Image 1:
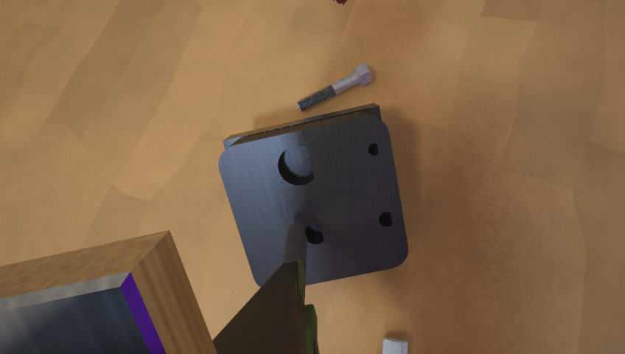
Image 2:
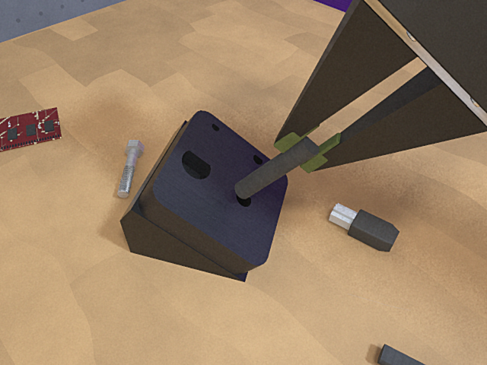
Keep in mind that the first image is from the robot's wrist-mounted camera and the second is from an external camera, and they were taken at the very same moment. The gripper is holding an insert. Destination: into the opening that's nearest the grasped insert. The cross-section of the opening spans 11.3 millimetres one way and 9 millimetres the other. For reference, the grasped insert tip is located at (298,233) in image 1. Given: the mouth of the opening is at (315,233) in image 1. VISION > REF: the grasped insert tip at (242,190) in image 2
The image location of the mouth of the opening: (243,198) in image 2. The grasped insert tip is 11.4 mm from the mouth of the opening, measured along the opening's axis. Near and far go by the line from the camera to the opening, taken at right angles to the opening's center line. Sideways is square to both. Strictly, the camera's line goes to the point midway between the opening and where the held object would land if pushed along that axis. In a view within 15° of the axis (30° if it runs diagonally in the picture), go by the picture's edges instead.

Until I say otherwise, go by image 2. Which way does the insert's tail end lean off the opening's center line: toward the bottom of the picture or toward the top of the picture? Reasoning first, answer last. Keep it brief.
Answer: Tip at (242,190)
50 mm back along its center line: (304,149)
If it were straight, that would be at (301,147)
The difference has a component of 3.6 px toward the bottom of the picture
At about 2.07 px/mm, that's 3.6 / 2.07 = 1.7 mm
Its tail end leans asin(1.7 / 50) = 2° that way, so its tip points toward the top of the picture
Answer: Down

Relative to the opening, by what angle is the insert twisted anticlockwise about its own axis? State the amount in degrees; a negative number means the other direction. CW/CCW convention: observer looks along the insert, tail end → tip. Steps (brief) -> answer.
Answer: Across its tip, its midline runs from (235,185) to (248,195)
Matched to the opening, that would run from (235,185) to (248,195)
So it's rolled about 0°
Answer: 0

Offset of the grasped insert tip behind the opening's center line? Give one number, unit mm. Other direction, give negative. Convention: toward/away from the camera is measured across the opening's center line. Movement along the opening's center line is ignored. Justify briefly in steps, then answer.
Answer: Image 2: tip at (242,190), opening at (243,198)
Image 1: tip at (298,233), opening at (315,233)
Let g be the gap along the axis, d the offset away from image 2's camera, and s the offset downward in image 2
s ≈ -4.4 mm
In image 2 it looks 1.8 mm out along the axis: 0.7 g + 0.71 d + 0.01 s = 1.8
In image 1 it looks -7.7 mm across the axis (right is positive): 0.98 d - 0.21 s = -7.7
Solving: g = 11.6 mm, d = -8.8 mm
Answer: -8.8

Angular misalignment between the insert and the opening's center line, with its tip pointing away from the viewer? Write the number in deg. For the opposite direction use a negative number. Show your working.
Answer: If it were straight, the insert would be seen about 45° from end-on
It's seen about 46° from end-on
Its tail end leans 46 - 45 = 1° away from the viewer, so its tip points toward the viewer
Answer: -1
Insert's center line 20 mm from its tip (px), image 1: (296,257)
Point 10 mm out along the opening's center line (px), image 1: (315,243)
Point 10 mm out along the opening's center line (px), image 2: (253,191)
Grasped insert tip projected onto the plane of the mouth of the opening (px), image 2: (230,198)
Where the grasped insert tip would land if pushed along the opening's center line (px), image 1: (299,222)
